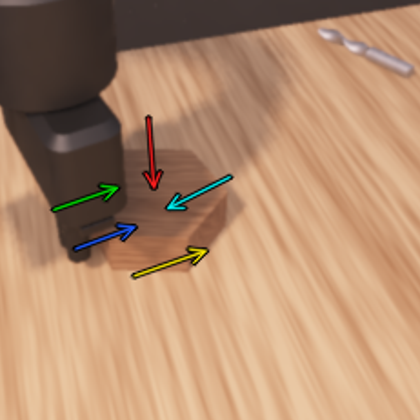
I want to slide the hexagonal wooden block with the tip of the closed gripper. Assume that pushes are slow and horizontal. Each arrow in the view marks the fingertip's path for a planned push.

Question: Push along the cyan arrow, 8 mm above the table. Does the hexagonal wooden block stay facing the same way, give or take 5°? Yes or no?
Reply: Yes
